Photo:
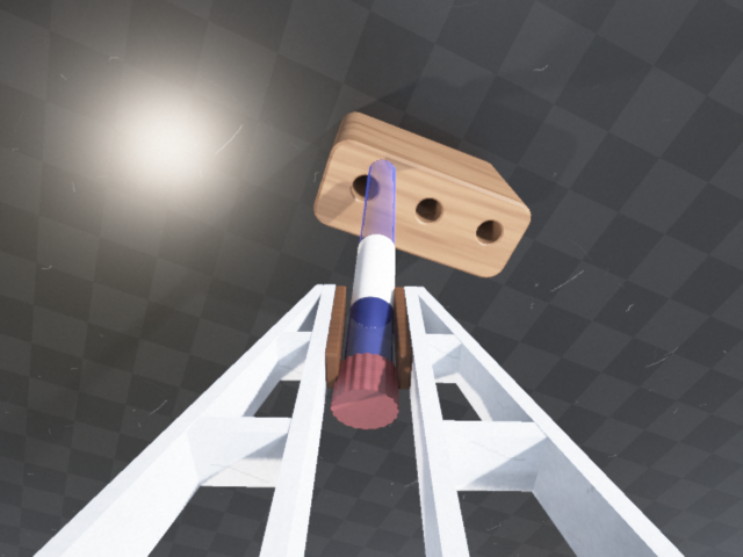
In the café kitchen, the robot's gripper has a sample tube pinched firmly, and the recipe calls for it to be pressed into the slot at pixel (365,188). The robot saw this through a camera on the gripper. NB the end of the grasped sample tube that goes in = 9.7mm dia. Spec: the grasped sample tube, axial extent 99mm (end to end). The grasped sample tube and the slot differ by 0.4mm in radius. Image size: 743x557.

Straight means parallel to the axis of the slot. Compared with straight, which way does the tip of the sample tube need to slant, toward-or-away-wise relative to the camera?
Away from the camera
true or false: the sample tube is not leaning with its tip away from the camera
true
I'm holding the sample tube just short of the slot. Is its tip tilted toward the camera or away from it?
Toward the camera.
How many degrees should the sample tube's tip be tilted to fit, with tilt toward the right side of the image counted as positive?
-2°
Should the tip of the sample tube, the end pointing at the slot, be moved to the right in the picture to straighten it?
No
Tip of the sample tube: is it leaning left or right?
Right.
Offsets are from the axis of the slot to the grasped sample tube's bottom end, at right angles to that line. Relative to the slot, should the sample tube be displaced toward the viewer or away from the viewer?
Away from the viewer
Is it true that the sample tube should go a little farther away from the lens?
Yes
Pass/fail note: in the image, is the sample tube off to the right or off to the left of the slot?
Off to the right
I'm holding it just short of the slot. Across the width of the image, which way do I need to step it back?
To the left.
